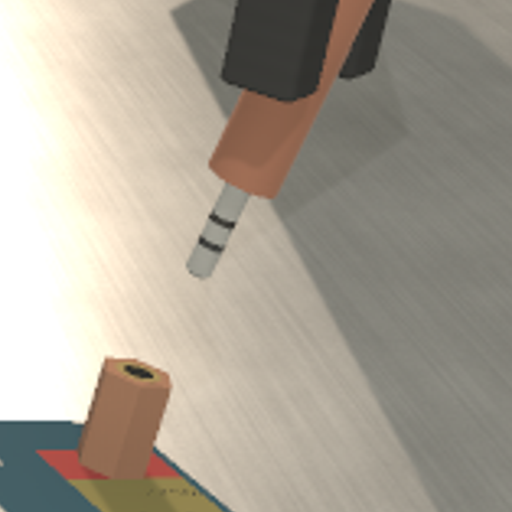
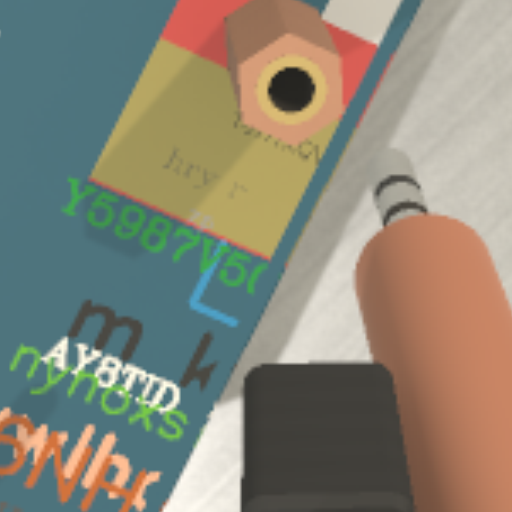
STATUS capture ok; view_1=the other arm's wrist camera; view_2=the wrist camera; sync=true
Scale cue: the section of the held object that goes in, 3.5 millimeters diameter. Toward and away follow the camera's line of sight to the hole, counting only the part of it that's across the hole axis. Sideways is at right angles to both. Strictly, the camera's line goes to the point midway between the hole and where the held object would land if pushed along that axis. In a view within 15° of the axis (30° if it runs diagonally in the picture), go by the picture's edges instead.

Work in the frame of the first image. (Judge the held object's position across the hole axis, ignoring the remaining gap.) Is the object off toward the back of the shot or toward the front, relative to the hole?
Toward the back

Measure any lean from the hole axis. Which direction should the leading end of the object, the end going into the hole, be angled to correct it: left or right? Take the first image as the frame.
right

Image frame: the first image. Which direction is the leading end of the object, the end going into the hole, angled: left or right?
left

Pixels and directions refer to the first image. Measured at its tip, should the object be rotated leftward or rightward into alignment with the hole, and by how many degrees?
Rightward, 8°

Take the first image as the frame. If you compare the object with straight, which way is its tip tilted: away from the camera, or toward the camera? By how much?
Away from the camera, 4 degrees

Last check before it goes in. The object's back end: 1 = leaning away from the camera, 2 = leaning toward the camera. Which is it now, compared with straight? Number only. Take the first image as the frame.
2

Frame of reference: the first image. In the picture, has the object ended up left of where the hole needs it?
No
